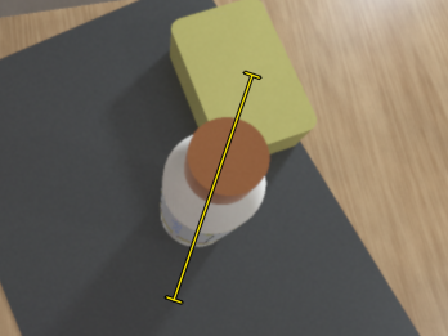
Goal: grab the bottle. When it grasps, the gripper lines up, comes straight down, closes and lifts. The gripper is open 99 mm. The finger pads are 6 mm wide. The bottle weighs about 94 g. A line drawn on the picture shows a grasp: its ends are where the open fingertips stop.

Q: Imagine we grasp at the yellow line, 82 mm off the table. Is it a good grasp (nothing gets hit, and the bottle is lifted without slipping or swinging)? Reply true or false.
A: true
